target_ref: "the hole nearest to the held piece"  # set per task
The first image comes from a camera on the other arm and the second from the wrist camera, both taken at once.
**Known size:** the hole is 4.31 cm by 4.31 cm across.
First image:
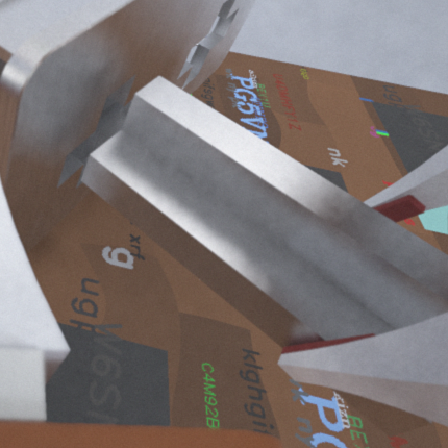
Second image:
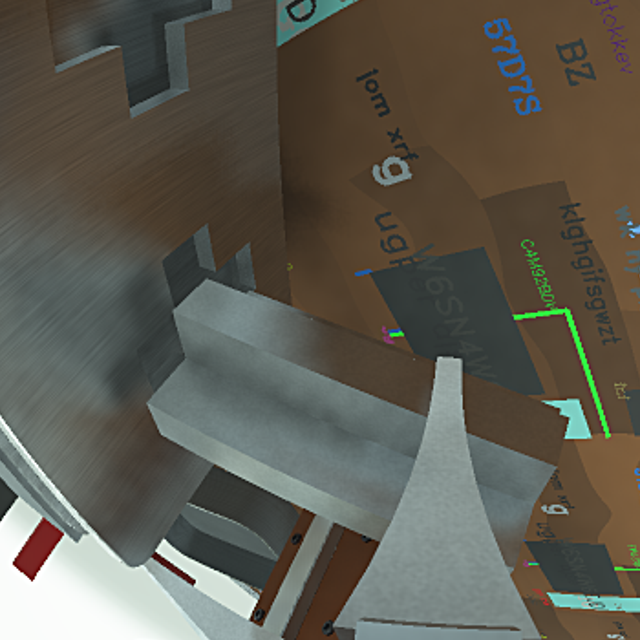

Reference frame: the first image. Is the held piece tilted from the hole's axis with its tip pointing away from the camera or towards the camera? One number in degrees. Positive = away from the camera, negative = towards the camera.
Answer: 2

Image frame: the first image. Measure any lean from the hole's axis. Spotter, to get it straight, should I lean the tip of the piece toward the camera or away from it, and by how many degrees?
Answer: Toward the camera, 2°

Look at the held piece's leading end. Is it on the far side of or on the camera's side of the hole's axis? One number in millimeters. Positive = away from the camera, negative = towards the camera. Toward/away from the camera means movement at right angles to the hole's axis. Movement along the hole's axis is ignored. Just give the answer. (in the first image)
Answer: -8.8

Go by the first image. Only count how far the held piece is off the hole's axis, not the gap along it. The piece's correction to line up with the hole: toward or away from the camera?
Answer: Away

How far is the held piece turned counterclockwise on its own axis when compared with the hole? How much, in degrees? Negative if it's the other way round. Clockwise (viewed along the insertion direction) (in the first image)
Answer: 0

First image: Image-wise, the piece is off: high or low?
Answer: High

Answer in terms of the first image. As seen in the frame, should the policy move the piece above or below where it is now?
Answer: Below

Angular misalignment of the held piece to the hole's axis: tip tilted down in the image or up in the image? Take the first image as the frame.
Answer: Up

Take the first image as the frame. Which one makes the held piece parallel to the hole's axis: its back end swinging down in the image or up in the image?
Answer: Up
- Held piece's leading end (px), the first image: (127, 133)
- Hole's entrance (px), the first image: (103, 135)
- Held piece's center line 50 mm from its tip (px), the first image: (298, 257)
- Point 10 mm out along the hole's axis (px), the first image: (130, 154)
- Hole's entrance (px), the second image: (202, 315)
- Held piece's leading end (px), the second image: (205, 358)
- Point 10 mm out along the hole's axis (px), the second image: (234, 327)
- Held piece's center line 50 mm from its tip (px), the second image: (401, 443)
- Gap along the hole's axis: 7.6 mm
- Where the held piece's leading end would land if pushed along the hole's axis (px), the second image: (181, 348)
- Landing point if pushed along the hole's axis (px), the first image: (106, 119)

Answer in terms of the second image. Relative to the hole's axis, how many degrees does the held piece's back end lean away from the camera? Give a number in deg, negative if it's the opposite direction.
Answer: 2

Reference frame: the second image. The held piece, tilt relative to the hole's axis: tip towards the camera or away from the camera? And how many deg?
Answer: Towards, 2°
